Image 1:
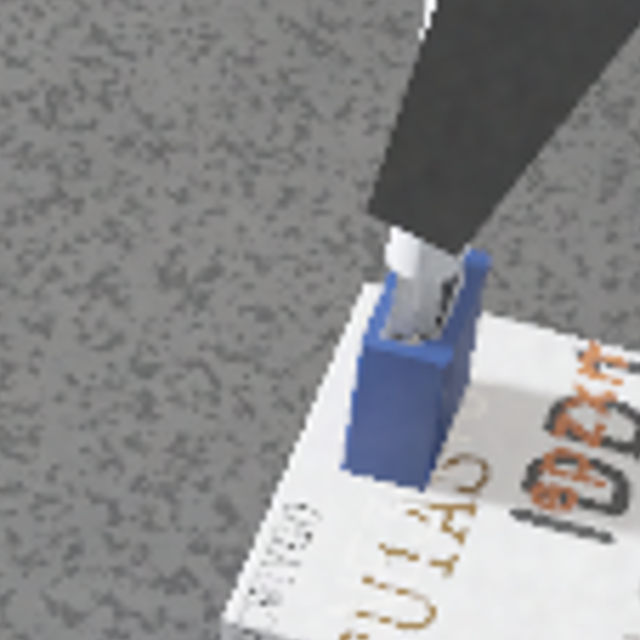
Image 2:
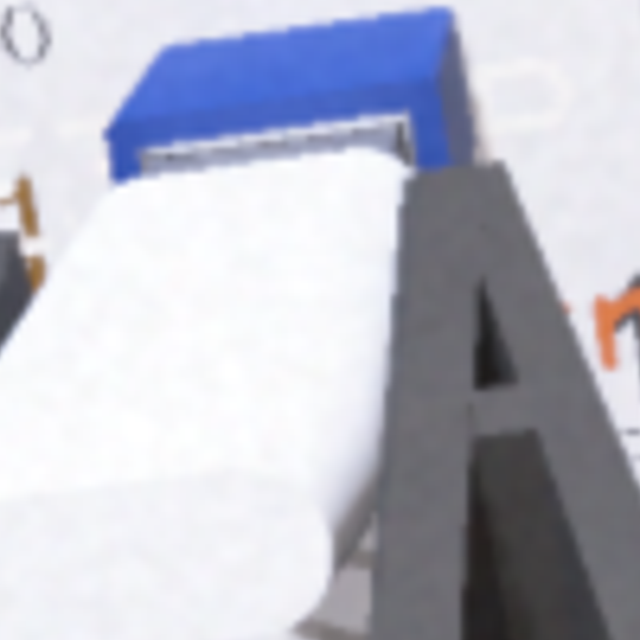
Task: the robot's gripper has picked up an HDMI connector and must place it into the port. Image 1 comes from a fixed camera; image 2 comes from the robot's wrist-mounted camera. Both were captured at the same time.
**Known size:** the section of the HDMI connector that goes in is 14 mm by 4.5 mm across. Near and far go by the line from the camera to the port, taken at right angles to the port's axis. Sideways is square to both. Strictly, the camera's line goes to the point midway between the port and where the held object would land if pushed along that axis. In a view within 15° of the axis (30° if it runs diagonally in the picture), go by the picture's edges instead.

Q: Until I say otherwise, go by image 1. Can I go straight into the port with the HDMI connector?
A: Yes. It's lined up and straight, so slide it straight in.
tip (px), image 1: (425,297)
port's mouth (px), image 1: (426,298)
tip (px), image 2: (280,181)
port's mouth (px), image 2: (281,181)
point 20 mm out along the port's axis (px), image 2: (230,305)
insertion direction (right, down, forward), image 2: [0.04, -0.12, 0.99]
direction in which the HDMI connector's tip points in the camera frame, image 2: [0.04, -0.12, 0.99]
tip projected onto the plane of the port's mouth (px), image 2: (281,181)
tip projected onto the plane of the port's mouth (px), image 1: (425,298)
